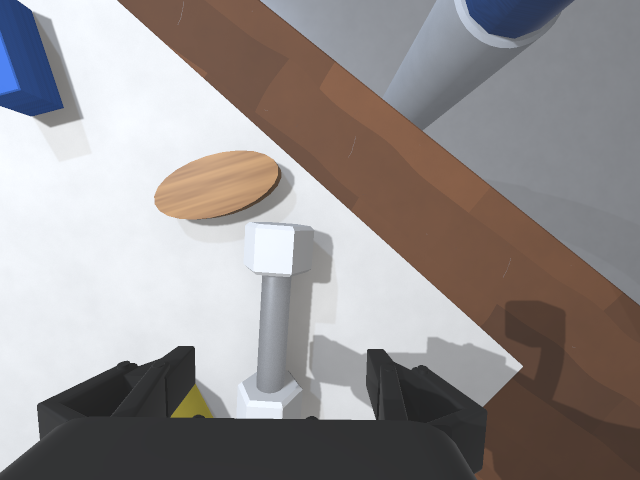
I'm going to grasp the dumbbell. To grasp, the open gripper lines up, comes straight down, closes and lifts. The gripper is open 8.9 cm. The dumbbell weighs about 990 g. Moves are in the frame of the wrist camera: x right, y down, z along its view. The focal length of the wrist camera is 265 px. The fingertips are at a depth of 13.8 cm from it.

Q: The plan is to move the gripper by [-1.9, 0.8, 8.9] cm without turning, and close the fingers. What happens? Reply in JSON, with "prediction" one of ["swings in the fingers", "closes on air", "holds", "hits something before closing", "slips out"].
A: {"prediction": "holds"}

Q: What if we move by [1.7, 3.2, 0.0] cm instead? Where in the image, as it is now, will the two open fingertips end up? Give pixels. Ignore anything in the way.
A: [228, 426] and [399, 428]

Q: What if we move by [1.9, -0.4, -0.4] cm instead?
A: [228, 362] and [405, 364]

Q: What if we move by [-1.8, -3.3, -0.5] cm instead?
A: [154, 304] and [332, 307]

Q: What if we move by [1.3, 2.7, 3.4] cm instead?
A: [240, 381] and [377, 383]

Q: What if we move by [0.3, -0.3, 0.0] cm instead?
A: [201, 359] and [373, 361]

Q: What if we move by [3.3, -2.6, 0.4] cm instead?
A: [260, 312] and [425, 314]

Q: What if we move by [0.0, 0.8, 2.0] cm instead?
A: [210, 363] and [360, 365]

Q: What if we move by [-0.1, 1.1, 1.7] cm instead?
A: [207, 370] and [360, 372]
